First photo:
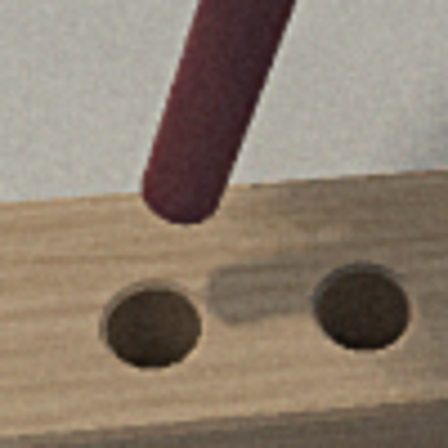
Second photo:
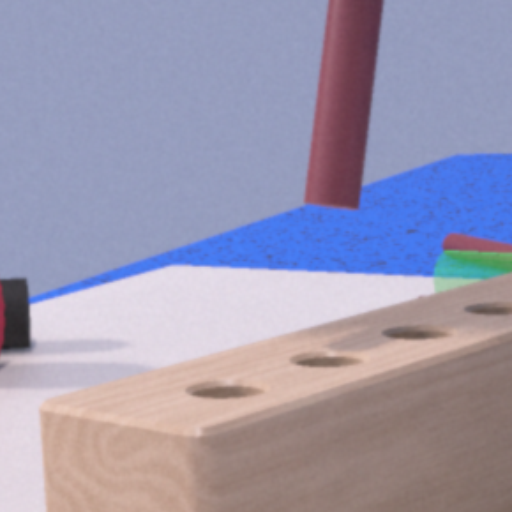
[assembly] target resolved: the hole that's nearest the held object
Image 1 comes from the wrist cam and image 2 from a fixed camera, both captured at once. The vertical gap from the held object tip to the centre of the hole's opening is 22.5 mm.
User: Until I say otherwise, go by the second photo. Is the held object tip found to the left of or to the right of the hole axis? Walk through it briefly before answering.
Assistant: Tip at (331, 206), hole at (329, 358)
Gap along the axis ≈ 22.5 mm
Pushed straight in, it lands at (340, 353)
Its miss has a component of 11.7 px to the right
Scale that way ≈ 6.71 px/mm
Offset = 11.7 / 6.71 = 1.7 mm
Answer: Right
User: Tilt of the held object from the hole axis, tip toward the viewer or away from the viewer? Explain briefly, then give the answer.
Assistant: If it were straight, the held object would be seen about 83° from end-on
It's seen about 93° from end-on
Its top leans 93 - 83 = 10° away from the viewer, so its tip points toward the viewer
Answer: Toward
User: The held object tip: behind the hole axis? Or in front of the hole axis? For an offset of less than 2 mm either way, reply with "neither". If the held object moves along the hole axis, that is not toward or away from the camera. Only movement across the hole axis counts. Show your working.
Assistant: The second photo: tip at (331, 206), hole at (329, 358)
The first photo: tip at (181, 190), hole at (153, 324)
Let g be the gap along the axis, d the offset away from the second photo's camera, and s the offset to the right in the second photo
s ≈ 1.7 mm
In the second photo it looks 22.9 mm out along the axis: 0.98 g + 0.2 d = 22.9
In the first photo it looks 4.2 mm across the axis (right is positive): 0.82 d + 0.57 s = 4.2
Solving: g = 22.6 mm, d = 3.9 mm
Answer: Behind
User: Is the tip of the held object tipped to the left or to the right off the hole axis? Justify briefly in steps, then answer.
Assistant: Tip at (331, 206)
30 mm back along its center line: (354, 13)
If it were straight, that would be at (318, 9)
The difference has a component of 36.0 px to the right
At about 6.65 px/mm, that's 36.0 / 6.65 = 5.4 mm
Its top leans asin(5.4 / 30) = 10° that way, so its tip points to the left
Answer: Left
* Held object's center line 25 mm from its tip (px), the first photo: (235, 35)
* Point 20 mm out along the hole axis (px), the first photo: (142, 216)
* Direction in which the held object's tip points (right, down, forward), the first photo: [-0.26, 0.65, 0.72]
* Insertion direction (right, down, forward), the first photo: [-0.01, 0.68, 0.73]
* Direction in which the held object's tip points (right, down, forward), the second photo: [-0.14, 0.98, -0.11]
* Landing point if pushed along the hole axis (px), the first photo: (190, 313)
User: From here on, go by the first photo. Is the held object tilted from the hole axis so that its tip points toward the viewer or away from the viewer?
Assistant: Away
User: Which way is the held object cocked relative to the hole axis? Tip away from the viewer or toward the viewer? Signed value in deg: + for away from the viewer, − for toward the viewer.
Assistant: 3
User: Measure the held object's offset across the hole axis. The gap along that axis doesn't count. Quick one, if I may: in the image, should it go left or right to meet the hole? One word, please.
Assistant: left
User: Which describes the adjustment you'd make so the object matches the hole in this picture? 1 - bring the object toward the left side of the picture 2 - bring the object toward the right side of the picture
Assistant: 1
